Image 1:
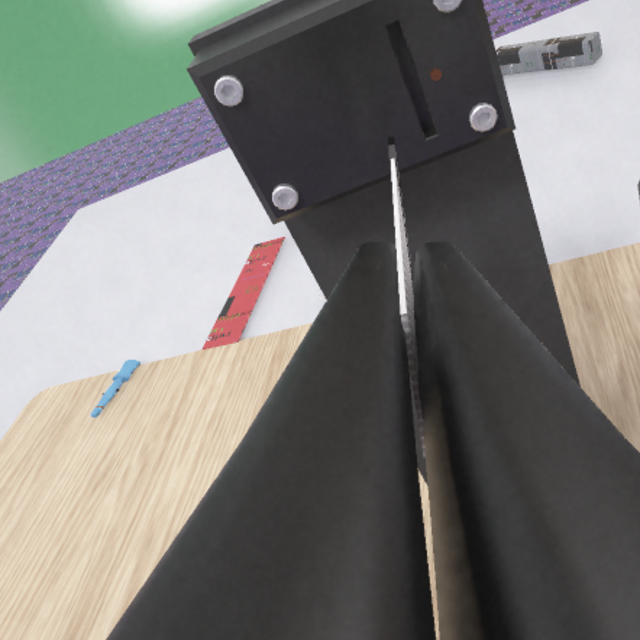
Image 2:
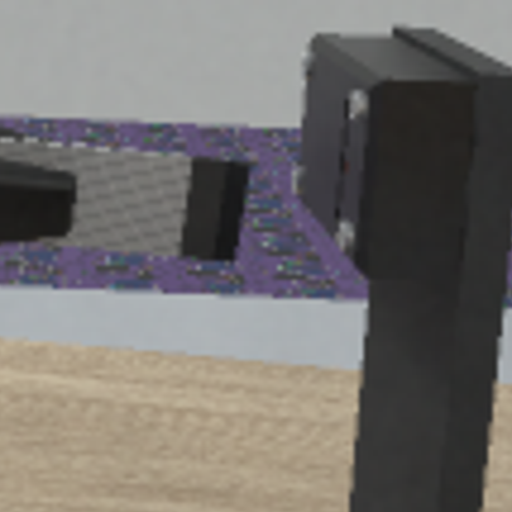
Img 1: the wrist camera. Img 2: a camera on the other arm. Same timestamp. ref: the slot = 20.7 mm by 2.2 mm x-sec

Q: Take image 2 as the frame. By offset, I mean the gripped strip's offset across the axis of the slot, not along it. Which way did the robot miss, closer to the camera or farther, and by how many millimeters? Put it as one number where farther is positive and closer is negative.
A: +11.0 mm

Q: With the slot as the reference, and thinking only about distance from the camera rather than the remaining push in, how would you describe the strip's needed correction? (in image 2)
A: Closer to the camera

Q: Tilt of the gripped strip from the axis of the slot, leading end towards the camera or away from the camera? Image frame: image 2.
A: towards

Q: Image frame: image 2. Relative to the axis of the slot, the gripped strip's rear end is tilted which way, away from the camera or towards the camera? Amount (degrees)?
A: away, 2.5°

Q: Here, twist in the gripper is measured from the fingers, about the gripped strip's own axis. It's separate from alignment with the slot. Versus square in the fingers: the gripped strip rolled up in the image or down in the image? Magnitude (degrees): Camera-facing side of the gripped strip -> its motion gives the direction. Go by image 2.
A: up, 8.9°

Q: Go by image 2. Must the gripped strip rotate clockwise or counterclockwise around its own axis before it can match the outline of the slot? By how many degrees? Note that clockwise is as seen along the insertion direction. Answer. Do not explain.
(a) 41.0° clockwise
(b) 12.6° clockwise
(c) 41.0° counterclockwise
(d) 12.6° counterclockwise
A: d

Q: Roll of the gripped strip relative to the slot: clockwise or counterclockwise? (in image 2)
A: clockwise

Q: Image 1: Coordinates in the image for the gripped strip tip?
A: [398, 192]

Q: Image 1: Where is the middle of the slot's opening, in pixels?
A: [413, 83]

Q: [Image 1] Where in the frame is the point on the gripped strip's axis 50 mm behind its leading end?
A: [415, 390]

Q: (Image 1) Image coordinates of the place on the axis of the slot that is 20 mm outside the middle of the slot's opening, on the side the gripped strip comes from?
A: [429, 121]

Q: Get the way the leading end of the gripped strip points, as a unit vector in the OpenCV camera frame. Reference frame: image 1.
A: [0.00, -0.55, 0.83]

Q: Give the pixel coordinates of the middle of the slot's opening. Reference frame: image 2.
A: [342, 161]

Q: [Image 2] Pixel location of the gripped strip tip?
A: [243, 212]

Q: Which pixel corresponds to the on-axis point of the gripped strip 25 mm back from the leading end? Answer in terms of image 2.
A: [98, 198]

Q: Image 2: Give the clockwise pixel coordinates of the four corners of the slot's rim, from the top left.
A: [346, 99], [349, 102], [338, 222], [335, 219]

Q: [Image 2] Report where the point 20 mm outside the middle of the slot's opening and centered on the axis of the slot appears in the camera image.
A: [222, 157]

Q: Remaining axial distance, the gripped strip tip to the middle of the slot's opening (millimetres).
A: 14.4 mm

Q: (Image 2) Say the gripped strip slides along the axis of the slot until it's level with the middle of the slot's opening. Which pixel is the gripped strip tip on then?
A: [325, 215]

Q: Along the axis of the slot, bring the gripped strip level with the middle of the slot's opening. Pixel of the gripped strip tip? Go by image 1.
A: [390, 160]

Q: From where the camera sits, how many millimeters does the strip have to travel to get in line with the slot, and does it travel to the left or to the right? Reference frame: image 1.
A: 8.1 mm, to the right
